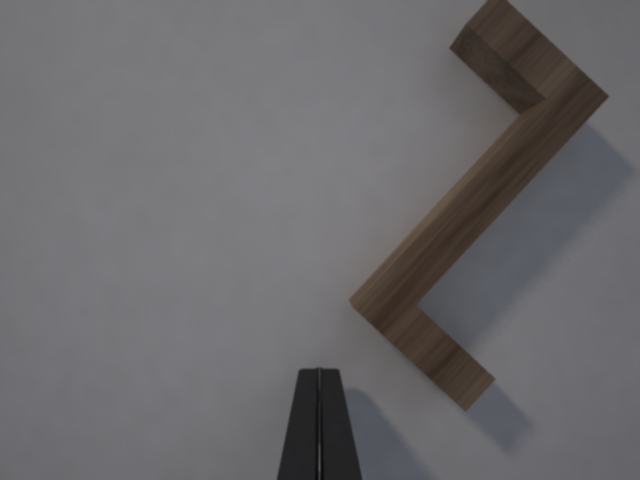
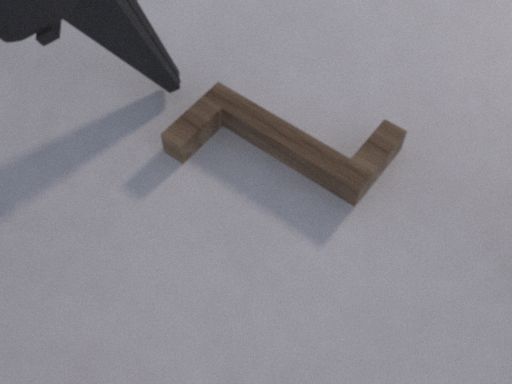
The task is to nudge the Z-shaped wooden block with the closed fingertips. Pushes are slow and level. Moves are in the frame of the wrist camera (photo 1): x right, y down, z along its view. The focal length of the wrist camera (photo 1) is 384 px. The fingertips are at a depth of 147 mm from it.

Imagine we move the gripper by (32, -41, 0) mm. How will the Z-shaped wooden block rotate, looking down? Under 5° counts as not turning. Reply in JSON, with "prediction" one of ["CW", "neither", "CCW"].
{"prediction": "neither"}

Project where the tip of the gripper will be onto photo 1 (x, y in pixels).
(401, 266)

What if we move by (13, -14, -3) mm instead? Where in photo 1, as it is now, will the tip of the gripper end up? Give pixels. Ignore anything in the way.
(353, 339)

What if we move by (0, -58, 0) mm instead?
(320, 221)
